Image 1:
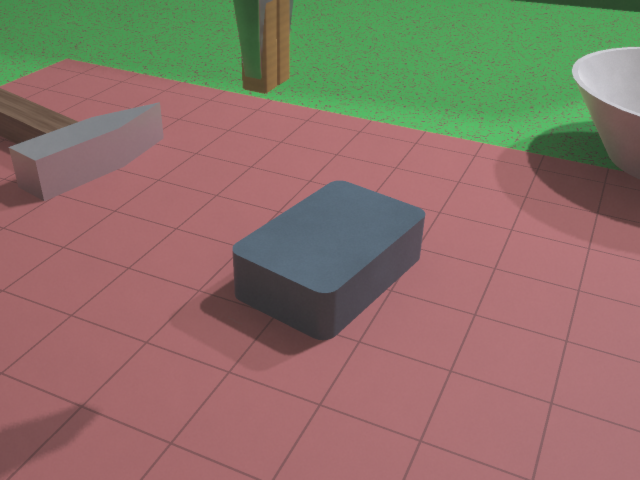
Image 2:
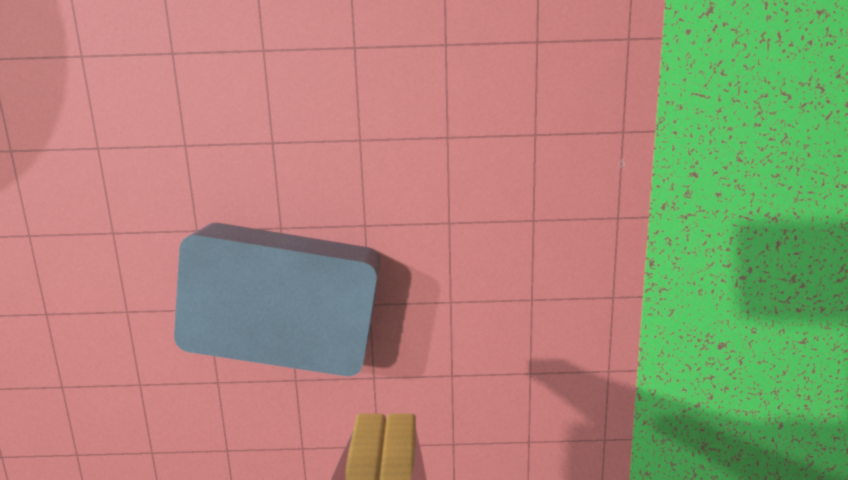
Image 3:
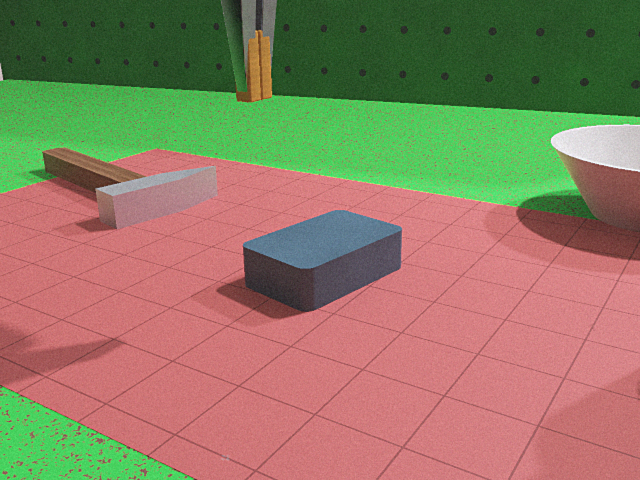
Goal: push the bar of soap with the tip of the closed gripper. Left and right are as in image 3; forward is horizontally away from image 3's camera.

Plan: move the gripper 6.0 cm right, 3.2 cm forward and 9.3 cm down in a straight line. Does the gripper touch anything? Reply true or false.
true
